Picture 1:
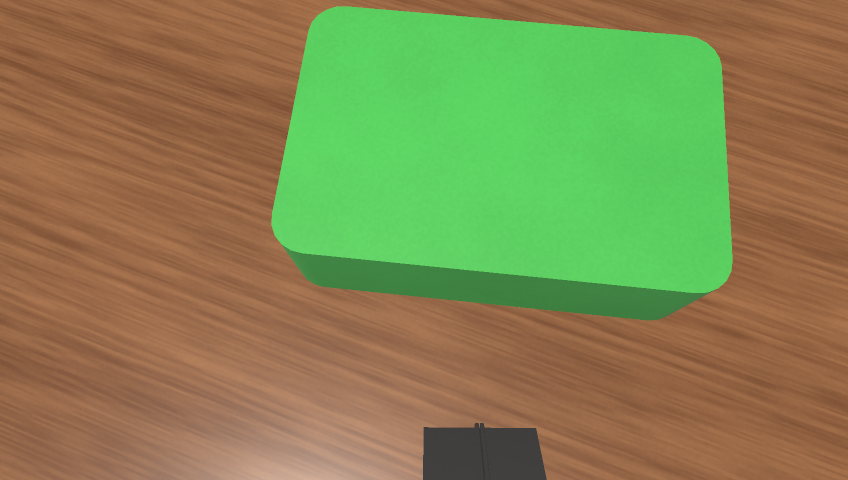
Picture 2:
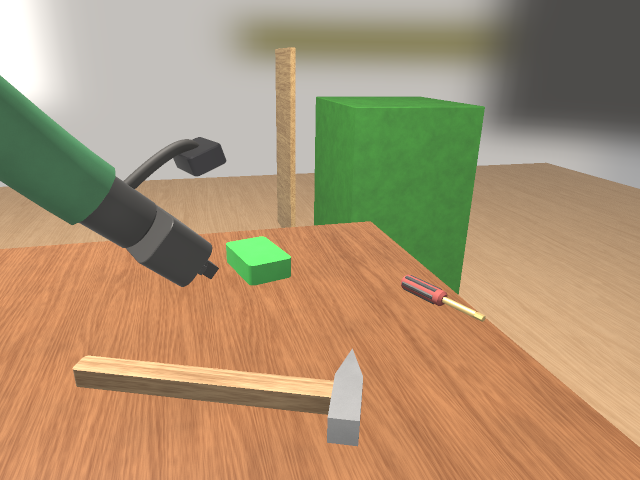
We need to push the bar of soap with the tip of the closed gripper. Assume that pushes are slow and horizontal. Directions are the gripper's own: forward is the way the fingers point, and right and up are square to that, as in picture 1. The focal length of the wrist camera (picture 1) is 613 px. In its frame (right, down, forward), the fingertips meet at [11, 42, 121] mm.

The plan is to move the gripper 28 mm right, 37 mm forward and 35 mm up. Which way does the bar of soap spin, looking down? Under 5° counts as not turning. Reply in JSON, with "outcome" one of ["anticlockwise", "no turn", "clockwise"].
{"outcome": "anticlockwise"}
